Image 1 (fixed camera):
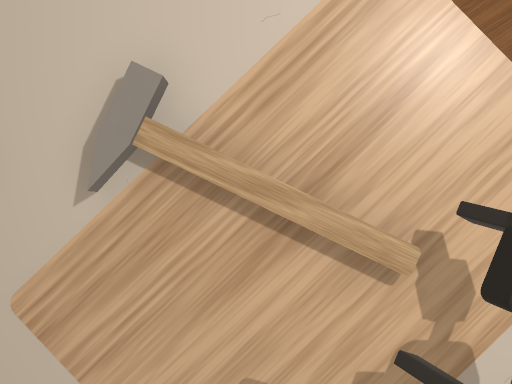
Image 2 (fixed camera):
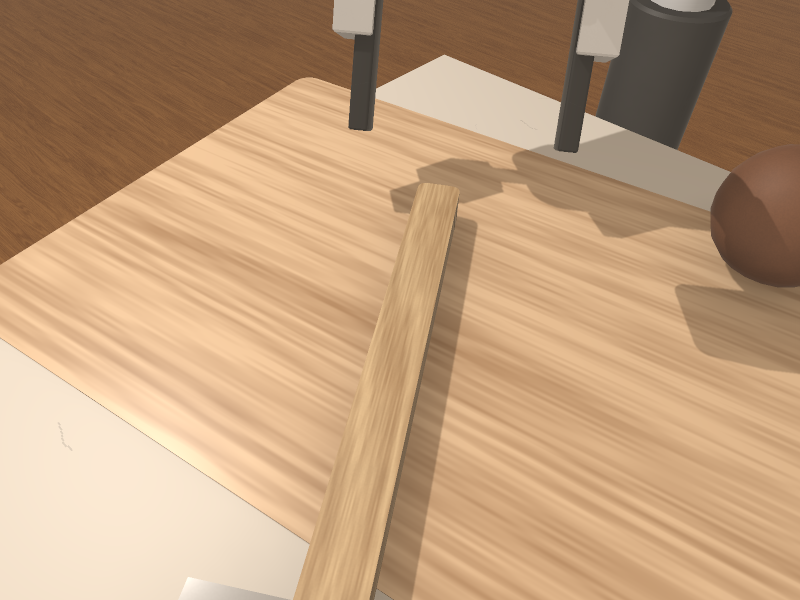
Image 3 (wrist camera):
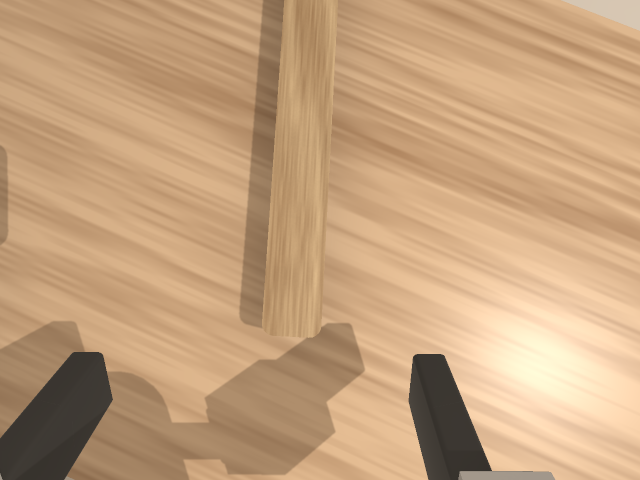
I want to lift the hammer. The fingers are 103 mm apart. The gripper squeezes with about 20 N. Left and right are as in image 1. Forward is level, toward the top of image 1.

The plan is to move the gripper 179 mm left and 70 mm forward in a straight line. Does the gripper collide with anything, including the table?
No.
